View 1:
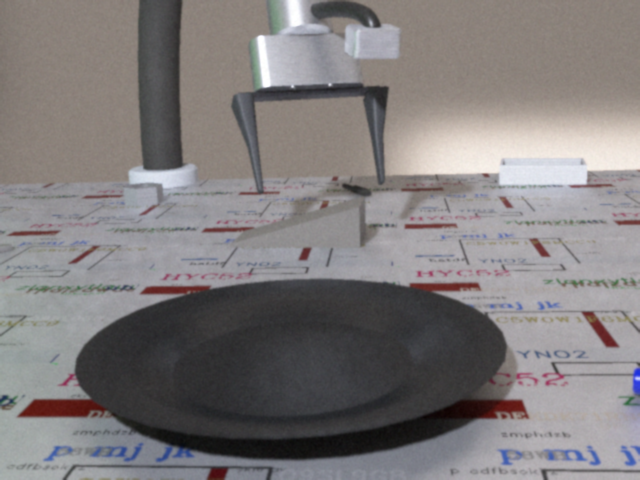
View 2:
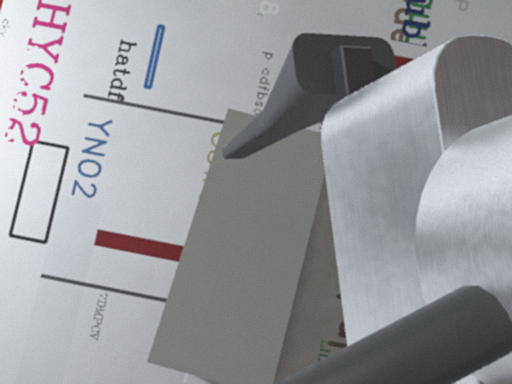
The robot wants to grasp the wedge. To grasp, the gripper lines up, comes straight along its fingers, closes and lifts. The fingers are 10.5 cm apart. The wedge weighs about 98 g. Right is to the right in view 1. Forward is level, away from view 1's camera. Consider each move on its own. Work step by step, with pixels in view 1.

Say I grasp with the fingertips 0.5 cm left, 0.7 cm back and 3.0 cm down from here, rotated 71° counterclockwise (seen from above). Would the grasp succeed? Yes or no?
Open fingertips: (311, 237) and (323, 211)
Their height above the table: 1.6 cm
Way in: clear.
The fingers overlap it by 0.9 cm from their tips.
Width at the pads: 4.9 cm
Once gripped, the pads press on it head-on.
Weight: about 98 g
Center of mass: (316, 227)
The pads can hold that.
Answer: Yes

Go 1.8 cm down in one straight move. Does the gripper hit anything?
Path of the gripper's tip: (322, 188) to (323, 207)
Height above the table: 4.6 cm to 2.8 cm
Nothing is in the way.
Answer: No.

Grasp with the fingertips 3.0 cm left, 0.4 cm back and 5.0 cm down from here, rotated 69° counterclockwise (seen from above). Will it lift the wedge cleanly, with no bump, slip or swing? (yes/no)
Open fingertips: (279, 261) and (299, 232)
Their height above the table: -0.4 cm
Way in: a finger hits the table at (271, 257).
Answer: no

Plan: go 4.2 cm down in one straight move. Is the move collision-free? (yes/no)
Path of the gripper's tip: (322, 188) to (324, 234)
Height above the table: 4.6 cm to 0.4 cm
After 3.5 cm, a finger hits the wedge at (264, 232).
Answer: no

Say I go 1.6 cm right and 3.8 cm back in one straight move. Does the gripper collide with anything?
Path of the gripper's tip: (322, 188) to (341, 195)
Height above the table: 4.6 cm to 4.6 cm
Nothing is in the way.
Answer: No

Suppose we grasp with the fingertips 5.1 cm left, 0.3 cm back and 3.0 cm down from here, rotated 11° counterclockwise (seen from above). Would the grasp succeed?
Open fingertips: (209, 231) and (320, 217)
Their height above the table: 1.6 cm
Way in: a finger hits the wedge at (322, 208).
Answer: No.

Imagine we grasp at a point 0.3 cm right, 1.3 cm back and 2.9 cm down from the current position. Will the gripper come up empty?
Open fingertips: (267, 228) and (384, 218)
Their height above the table: 1.7 cm
Way in: clear.
The fingers overlap it by 2.2 cm from their tips.
They meet a corner or a slope.
That's too steep for friction to hold.
Answer: Yes.

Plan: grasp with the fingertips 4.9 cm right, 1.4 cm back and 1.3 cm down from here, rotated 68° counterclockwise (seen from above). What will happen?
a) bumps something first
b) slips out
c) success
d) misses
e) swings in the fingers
Open fingertips: (373, 216) and (383, 192)
Their height above the table: 3.3 cm
Way in: clear.
Between the pads: nothing. They close 0.7 cm to the side of it.
Answer: d
